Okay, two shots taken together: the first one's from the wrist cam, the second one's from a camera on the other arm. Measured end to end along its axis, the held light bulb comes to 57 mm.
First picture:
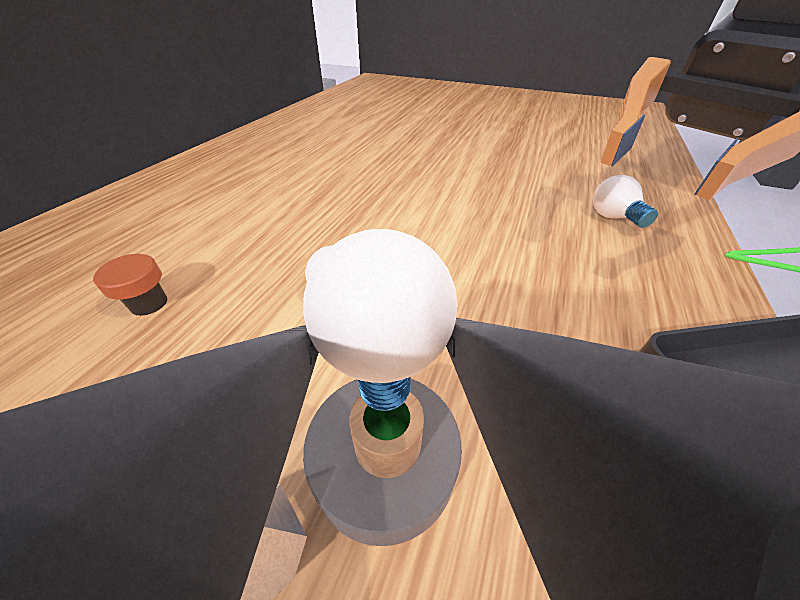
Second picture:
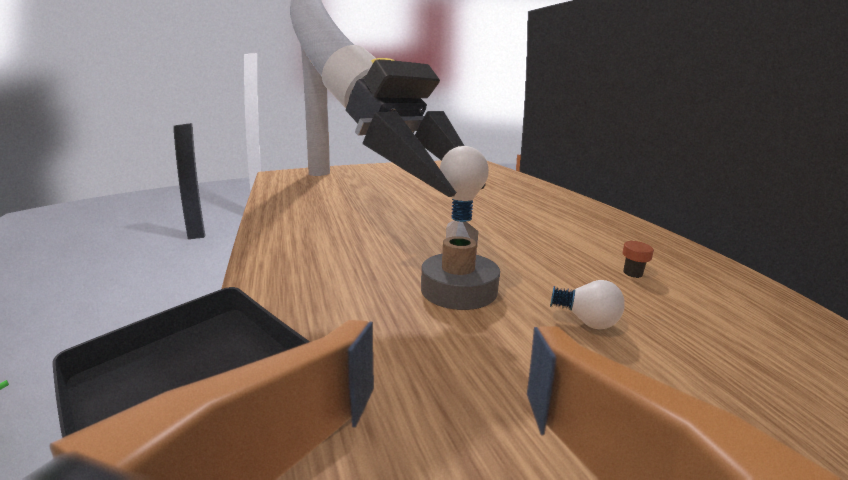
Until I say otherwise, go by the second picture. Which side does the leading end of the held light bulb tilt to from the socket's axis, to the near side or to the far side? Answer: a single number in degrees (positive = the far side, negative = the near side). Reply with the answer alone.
0
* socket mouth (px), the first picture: [386, 416]
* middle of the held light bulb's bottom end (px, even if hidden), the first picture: [385, 388]
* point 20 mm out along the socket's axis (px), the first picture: [385, 388]
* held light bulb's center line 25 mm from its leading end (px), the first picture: [382, 340]
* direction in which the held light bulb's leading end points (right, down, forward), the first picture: [-0.01, 0.71, 0.70]
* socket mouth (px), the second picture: [460, 242]
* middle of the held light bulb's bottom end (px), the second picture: [461, 218]
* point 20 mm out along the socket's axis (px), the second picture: [461, 218]
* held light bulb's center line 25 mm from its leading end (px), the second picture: [463, 188]
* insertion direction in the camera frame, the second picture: [-0.02, 0.93, 0.36]
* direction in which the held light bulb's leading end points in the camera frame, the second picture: [-0.02, 0.93, 0.35]
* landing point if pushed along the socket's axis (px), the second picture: [460, 242]
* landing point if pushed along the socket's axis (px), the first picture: [386, 416]
